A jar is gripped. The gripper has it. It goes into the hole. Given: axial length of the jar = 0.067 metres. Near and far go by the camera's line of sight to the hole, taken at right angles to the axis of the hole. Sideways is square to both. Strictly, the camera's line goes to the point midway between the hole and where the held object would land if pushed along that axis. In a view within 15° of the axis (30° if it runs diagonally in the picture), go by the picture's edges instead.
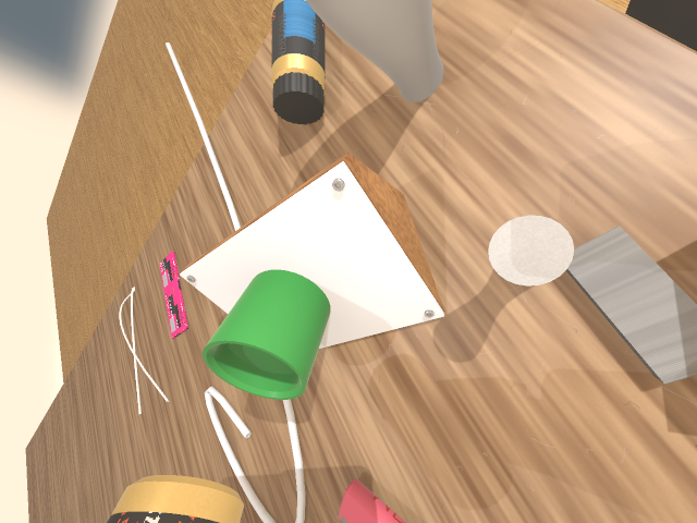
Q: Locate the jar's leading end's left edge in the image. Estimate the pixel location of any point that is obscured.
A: [137, 482]

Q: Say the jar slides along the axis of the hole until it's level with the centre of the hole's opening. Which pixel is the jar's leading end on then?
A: [251, 370]

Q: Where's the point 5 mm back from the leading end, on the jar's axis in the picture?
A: [181, 512]

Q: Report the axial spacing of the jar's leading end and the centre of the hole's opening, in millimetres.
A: 42 mm

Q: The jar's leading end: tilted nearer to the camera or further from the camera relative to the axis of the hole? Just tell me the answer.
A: Further

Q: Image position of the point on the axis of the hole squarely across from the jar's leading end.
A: [194, 493]

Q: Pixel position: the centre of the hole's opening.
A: [254, 373]

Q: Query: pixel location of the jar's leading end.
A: [190, 491]

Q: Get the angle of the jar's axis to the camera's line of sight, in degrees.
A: 79°

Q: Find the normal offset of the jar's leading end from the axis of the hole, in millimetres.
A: 2 mm
